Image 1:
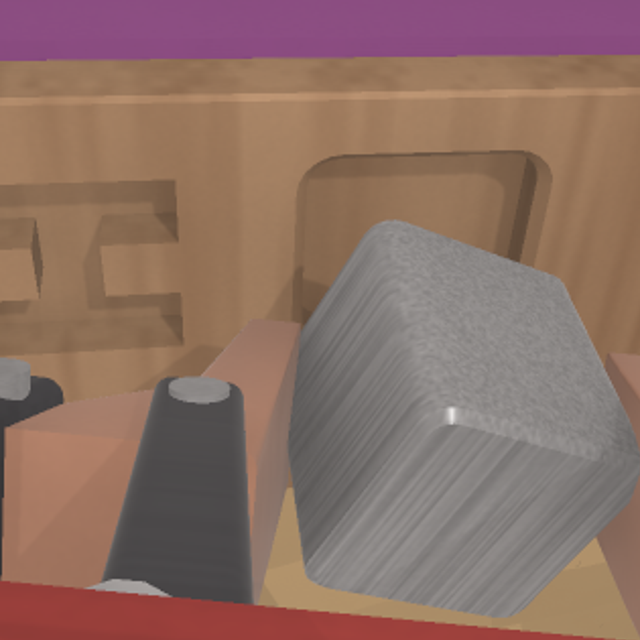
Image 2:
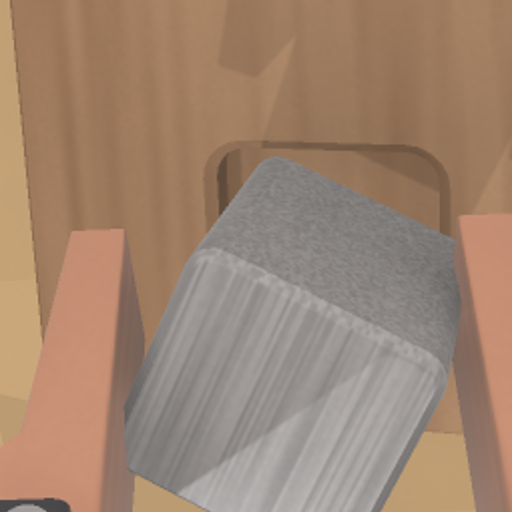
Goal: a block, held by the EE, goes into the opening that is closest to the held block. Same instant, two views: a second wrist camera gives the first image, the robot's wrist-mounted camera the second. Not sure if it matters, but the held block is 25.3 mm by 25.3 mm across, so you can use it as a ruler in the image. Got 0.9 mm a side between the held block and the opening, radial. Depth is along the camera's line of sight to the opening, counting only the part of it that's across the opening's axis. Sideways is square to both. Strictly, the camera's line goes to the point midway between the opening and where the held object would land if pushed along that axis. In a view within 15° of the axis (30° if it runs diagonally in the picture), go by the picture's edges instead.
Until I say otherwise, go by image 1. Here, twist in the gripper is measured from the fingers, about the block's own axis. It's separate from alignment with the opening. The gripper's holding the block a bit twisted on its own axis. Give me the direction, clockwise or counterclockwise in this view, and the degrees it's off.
Clockwise, 25°
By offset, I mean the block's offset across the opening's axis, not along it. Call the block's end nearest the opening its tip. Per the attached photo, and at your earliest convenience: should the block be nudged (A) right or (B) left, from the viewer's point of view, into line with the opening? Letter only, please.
A
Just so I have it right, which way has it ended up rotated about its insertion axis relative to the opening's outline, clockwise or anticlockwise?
Clockwise
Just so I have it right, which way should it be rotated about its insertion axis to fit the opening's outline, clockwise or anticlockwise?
Anticlockwise
